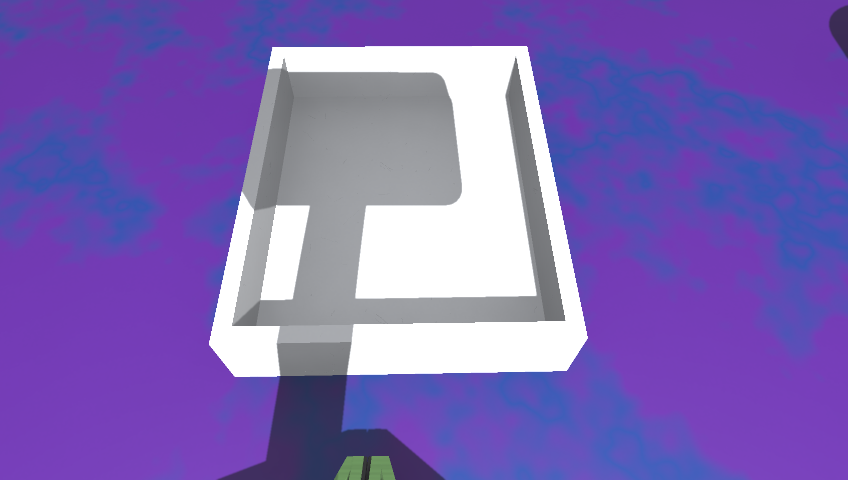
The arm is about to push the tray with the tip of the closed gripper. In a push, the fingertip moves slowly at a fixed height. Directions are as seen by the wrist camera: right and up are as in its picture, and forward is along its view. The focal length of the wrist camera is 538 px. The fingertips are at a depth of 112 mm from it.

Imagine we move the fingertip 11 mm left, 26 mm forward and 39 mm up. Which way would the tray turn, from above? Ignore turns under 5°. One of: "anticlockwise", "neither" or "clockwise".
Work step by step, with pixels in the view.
The push goes from [368, 471] to [334, 277].
In the view, it goes mostly up.
The center of mass is at [401, 196].
The push's line passes left of the center of mass.
Pushing up, left of the center of mass, turns it clockwise.
Answer: clockwise

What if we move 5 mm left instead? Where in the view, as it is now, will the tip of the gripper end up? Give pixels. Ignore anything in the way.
[342, 471]

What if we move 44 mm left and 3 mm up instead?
[158, 455]
